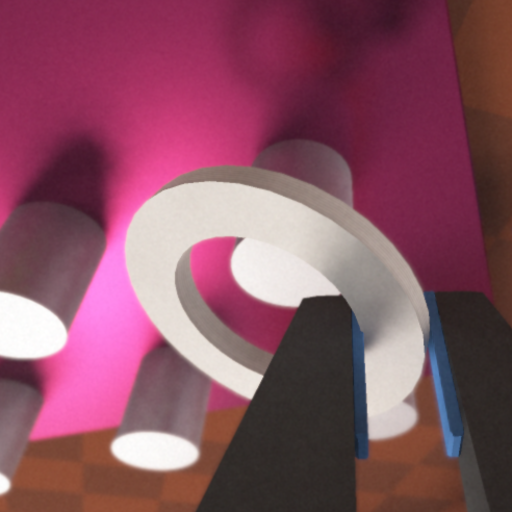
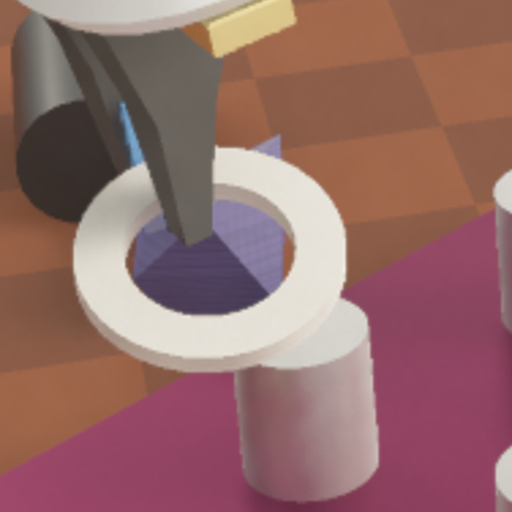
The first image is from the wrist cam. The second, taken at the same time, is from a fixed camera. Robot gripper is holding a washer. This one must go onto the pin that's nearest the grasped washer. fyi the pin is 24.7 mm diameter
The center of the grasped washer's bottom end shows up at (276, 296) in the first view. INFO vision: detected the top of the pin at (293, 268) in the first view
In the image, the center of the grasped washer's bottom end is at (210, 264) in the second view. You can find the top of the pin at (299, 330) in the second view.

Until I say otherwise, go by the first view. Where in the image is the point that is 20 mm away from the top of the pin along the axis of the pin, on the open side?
(286, 360)
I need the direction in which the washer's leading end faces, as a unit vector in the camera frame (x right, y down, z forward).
[0.32, -0.52, 0.79]
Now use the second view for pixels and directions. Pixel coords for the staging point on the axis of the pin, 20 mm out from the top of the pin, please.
(290, 230)
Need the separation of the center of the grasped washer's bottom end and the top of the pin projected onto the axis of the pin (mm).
18.7
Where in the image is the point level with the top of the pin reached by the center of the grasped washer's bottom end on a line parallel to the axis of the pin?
(220, 358)
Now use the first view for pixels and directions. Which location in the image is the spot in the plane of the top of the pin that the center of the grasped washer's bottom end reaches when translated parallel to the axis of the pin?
(285, 211)
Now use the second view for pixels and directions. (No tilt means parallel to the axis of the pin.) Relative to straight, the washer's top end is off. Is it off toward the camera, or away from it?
toward
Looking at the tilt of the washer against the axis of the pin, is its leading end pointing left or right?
Left
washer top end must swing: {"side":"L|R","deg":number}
{"side":"L","deg":3}
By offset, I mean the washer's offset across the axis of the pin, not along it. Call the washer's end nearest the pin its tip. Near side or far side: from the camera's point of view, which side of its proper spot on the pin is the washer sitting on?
Near side
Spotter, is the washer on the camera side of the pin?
Yes
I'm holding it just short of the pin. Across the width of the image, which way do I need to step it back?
To the right.
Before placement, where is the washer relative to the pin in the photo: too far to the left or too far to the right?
It's too far to the left.
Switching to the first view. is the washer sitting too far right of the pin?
no
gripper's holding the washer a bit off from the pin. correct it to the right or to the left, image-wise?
to the right
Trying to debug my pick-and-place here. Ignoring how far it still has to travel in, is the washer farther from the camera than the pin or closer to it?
Closer
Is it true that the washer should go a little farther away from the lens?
Yes
